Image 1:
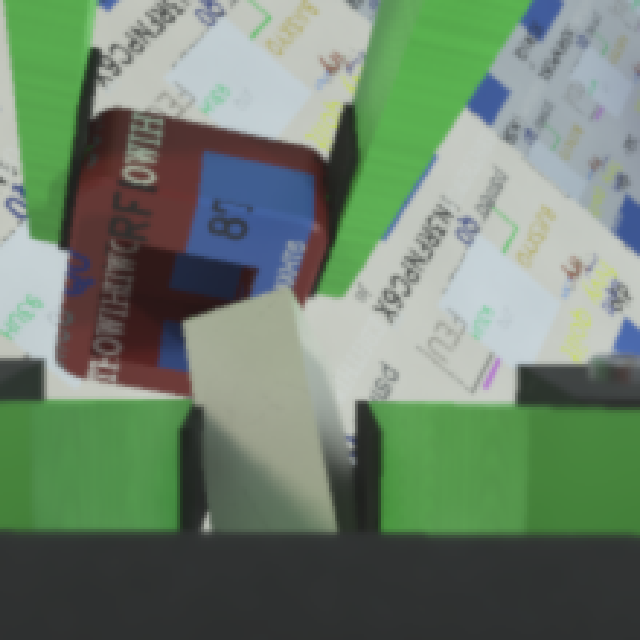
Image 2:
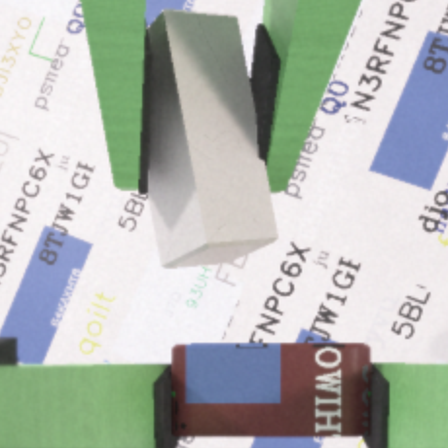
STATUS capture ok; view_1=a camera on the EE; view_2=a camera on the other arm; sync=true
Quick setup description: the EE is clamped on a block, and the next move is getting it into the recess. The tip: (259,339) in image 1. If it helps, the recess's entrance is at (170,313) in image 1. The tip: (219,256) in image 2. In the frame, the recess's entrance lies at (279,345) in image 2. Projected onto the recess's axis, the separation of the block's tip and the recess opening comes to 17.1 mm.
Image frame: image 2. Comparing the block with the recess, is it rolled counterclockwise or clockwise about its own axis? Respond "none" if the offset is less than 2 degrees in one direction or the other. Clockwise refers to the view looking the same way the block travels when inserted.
Counterclockwise
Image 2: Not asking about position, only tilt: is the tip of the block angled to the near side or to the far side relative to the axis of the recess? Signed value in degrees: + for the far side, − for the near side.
-1
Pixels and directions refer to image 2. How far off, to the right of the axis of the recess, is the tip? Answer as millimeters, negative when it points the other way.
-12.2
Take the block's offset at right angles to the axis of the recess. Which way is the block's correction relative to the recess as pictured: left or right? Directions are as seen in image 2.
Right
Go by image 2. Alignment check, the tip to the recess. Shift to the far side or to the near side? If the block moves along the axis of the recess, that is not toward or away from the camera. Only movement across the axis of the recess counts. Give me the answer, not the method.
Far side
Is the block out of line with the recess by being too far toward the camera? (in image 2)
Yes
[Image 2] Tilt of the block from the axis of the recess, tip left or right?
Right
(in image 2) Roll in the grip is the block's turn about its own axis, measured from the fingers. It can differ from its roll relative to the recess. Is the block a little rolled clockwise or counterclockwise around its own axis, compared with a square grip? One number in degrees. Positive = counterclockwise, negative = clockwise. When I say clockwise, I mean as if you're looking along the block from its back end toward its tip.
20
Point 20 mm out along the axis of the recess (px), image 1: (159,408)
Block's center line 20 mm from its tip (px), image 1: (278,452)
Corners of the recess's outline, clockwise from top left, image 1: (109,238), (259,267), (225,378), (89,355)
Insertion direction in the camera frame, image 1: [0.02, -0.79, 0.62]
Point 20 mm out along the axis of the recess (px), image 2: (279,252)
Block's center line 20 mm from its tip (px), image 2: (200,155)
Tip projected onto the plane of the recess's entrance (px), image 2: (219,344)
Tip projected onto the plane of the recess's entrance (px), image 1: (263,257)
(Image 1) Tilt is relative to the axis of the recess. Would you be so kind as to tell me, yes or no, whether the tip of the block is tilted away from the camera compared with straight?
No
